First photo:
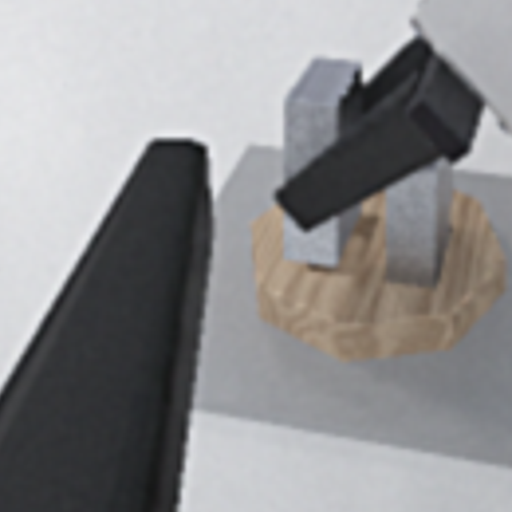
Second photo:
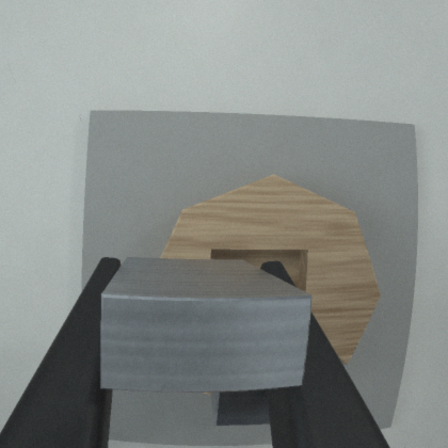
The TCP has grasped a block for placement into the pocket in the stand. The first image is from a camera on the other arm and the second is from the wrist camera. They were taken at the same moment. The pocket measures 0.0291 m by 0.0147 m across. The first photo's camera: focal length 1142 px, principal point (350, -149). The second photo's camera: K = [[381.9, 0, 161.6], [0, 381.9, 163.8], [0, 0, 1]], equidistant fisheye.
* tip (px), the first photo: (324, 234)
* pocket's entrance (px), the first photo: (344, 242)
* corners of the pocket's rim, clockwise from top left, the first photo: (332, 209), (380, 216), (357, 277), (305, 269)
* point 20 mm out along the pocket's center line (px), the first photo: (343, 180)
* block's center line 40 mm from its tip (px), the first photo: (324, 93)
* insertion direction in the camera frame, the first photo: [0.01, 0.96, 0.29]
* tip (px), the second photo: (184, 286)
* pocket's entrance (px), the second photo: (259, 274)
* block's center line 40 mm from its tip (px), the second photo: (204, 338)
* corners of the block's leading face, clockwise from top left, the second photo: (127, 256), (242, 259), (239, 313), (125, 311)
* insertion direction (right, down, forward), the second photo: [0.06, 0.13, 0.99]
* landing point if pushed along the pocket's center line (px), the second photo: (184, 274)
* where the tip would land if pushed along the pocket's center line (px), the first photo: (326, 291)

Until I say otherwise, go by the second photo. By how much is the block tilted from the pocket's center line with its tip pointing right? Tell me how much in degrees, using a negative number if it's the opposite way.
-4.2

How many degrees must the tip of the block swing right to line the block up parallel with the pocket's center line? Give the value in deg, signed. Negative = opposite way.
4.2

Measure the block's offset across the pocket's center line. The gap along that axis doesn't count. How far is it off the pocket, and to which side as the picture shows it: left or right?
21.9 mm to the left

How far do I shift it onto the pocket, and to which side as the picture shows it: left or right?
21.9 mm to the right

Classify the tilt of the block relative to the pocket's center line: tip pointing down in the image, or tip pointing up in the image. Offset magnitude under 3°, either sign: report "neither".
neither

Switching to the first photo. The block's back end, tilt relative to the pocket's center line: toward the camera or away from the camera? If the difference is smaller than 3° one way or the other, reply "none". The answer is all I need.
away

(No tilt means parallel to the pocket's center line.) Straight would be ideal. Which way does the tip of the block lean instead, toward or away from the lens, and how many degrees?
Toward the lens, 4.1°

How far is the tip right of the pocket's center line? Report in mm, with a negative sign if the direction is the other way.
-5.4
